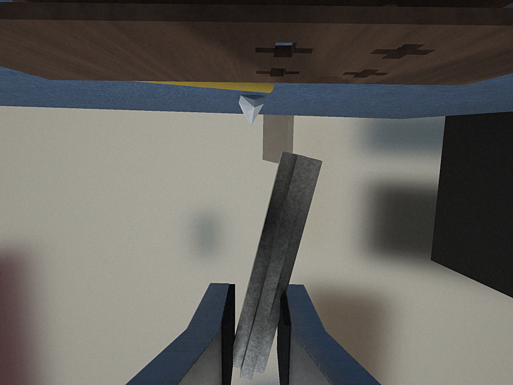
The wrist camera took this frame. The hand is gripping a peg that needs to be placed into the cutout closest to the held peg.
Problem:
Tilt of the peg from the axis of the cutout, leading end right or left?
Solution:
Right
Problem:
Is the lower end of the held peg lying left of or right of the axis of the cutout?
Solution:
Right
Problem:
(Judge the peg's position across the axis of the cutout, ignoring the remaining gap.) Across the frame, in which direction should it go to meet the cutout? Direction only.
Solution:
left
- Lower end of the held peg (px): (301, 155)
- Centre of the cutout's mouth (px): (277, 72)
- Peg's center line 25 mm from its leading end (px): (278, 243)
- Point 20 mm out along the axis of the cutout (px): (276, 150)
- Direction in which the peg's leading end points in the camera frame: [0.24, -0.96, -0.16]
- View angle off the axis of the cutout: 80°
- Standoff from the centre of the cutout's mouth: 2.12 cm
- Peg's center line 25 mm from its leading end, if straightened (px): (298, 246)
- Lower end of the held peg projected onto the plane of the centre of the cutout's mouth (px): (304, 72)
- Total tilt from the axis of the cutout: 13°
